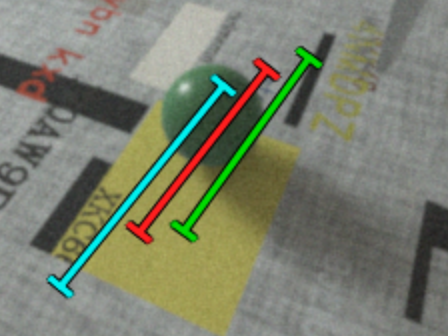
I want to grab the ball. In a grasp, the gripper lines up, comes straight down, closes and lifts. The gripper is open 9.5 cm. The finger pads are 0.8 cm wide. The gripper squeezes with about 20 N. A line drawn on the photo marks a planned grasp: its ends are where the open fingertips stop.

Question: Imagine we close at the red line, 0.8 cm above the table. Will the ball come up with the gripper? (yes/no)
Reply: yes
